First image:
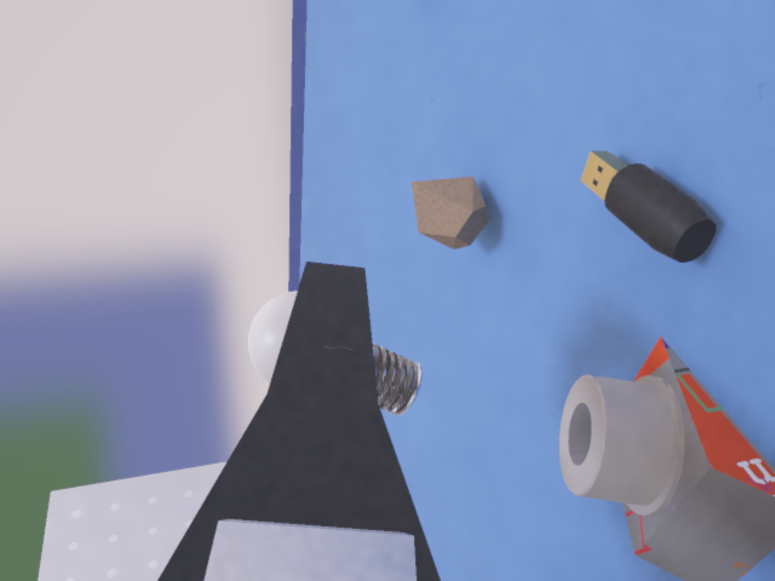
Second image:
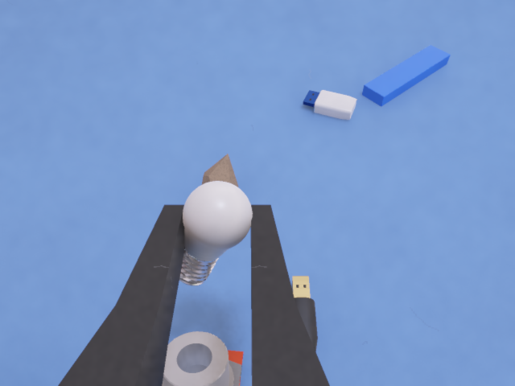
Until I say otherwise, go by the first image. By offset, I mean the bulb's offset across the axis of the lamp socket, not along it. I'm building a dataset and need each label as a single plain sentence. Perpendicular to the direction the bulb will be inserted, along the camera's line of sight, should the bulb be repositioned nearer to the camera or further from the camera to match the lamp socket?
It should be repositioned nearer to the camera.

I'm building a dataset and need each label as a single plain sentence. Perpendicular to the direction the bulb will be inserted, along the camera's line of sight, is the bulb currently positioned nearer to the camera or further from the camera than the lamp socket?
It is positioned further from the camera.

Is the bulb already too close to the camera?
No

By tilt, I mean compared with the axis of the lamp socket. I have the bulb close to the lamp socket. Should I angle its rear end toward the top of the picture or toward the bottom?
Bottom

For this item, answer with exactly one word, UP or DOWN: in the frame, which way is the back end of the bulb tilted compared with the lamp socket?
UP

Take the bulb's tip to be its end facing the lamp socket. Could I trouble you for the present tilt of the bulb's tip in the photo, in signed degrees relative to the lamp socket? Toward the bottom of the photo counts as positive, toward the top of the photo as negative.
+14°

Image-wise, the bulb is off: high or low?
High

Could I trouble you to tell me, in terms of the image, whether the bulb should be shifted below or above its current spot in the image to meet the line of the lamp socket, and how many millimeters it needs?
Below, 4 mm

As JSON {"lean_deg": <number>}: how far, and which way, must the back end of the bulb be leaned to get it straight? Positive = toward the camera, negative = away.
{"lean_deg": -20}
